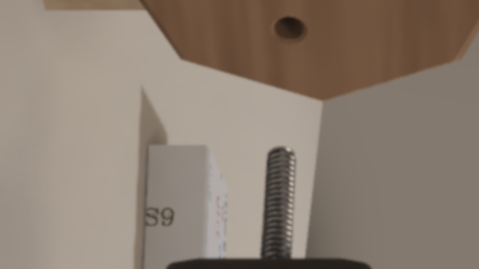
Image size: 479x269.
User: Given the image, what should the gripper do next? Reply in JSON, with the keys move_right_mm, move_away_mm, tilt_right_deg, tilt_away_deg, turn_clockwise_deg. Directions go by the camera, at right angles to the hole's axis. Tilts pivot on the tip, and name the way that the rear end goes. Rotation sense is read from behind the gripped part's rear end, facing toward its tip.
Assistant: {"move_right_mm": -0.1, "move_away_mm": -0.1, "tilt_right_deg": 0, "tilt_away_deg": 0, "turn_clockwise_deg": 0}
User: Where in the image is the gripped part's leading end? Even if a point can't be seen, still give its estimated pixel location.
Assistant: [281, 155]
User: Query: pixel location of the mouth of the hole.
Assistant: [288, 30]
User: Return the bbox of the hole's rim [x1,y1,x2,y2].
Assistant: [273, 18, 303, 41]
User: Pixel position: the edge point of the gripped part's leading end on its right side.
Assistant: [296, 156]
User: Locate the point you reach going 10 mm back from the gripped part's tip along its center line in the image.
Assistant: [277, 233]
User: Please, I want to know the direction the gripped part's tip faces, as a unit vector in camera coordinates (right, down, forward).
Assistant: [-0.01, -0.75, 0.66]
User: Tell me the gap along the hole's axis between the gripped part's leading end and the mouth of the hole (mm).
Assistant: 18.5 mm
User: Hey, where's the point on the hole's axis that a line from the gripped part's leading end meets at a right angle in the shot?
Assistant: [280, 155]
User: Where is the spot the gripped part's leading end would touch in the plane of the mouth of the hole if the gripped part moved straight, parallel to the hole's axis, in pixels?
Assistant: [289, 30]
